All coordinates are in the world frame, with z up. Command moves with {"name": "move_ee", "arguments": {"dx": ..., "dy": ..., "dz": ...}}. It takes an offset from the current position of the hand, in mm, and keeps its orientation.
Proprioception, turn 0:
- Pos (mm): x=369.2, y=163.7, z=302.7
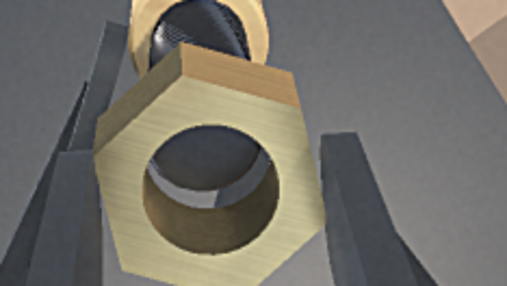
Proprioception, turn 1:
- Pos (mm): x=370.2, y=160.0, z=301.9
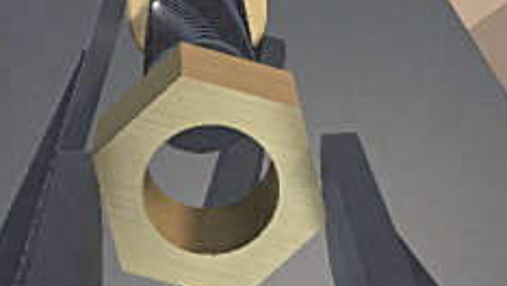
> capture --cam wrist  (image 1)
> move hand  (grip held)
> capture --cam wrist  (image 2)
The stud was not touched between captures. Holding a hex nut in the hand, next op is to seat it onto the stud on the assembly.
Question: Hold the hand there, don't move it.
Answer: {"name": "move_ee", "arguments": {"dx": 0.0, "dy": 0.0, "dz": 0.0}}
